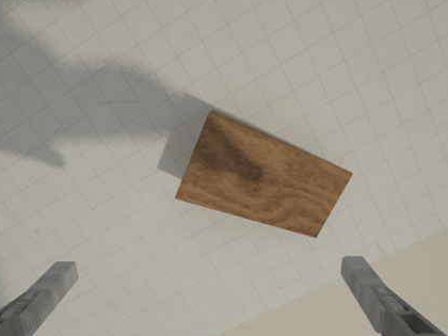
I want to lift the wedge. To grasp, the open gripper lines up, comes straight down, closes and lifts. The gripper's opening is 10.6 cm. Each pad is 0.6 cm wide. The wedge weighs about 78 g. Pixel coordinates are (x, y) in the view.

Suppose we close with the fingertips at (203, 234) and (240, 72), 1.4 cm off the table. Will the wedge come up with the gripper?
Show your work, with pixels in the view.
Way in: clear.
The fingers overlap it by 2.7 cm from their tips.
Width at the pads: 5.3 cm
Once gripped, the pads press on it about 10° from head-on.
Weight: about 78 g
Center of mass: (248, 172), 2.0 cm horizontally from the middle of where it's gripped
The pads can hold that.
Answer: Yes
